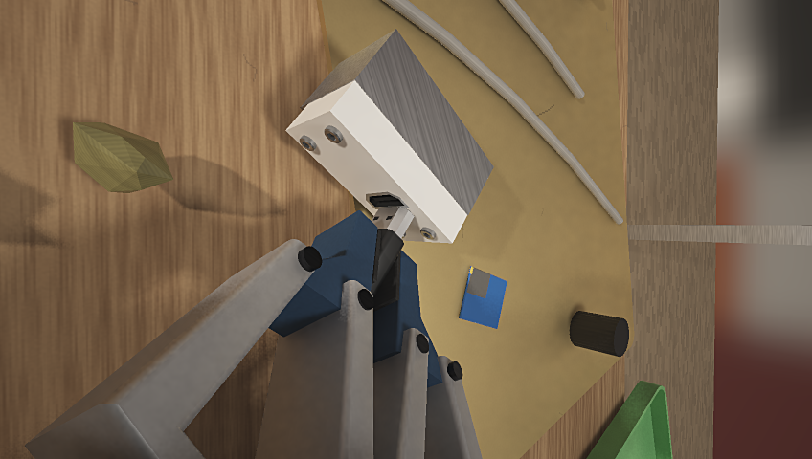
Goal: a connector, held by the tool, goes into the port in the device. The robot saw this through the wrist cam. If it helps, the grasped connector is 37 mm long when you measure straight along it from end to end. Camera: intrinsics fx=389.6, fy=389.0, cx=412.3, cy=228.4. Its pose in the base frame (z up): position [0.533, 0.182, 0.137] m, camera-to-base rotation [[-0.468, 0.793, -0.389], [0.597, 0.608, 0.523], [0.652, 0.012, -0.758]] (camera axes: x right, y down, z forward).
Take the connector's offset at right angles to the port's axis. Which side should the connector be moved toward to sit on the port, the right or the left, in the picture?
left
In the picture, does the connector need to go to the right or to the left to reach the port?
It needs to go to the left.
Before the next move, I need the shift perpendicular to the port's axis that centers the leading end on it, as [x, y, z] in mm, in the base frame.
[0.0, -4.6, -0.5]
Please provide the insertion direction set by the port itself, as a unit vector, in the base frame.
[-1.00, 0.00, 0.00]
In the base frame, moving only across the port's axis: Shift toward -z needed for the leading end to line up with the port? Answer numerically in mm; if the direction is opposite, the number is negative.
0.5
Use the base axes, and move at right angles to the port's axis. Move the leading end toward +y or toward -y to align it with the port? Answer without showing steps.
-y
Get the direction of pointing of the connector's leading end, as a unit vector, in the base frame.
[-1.00, 0.00, -0.03]
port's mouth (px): (384, 200)
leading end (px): (394, 211)
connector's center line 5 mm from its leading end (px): (386, 224)
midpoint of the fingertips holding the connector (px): (367, 251)
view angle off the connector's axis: 64.8 degrees
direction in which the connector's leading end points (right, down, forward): [0.45, -0.79, 0.41]
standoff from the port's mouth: 0.4 mm
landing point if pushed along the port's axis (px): (394, 210)
